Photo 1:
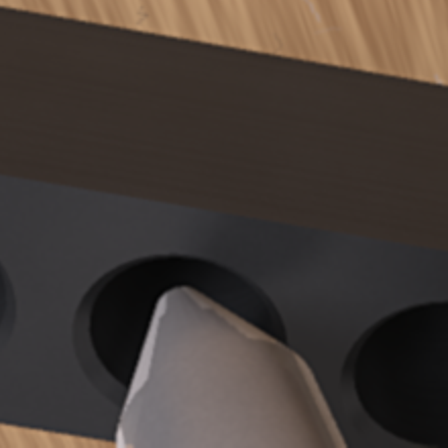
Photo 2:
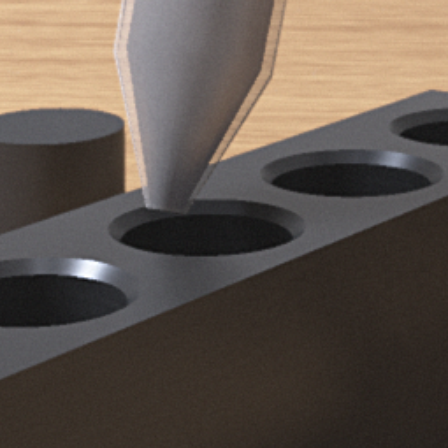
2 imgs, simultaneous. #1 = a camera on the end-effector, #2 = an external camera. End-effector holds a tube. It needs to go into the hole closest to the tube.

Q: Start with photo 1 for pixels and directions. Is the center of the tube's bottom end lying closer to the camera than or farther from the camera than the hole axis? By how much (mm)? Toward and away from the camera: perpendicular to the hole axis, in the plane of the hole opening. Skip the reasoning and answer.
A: closer, 7.7 mm
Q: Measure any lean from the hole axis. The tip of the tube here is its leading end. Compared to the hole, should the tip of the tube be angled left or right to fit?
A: Right.
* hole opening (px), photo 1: [179, 343]
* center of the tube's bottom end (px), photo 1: [179, 306]
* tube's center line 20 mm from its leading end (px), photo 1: [213, 405]
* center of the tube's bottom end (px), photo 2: [165, 211]
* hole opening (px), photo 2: [206, 226]
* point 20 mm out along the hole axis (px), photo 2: [207, 98]
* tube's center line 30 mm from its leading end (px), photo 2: [200, 19]
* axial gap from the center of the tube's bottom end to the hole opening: 1.3 mm
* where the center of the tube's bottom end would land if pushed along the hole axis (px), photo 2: [165, 219]
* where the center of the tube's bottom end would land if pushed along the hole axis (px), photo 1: [180, 300]
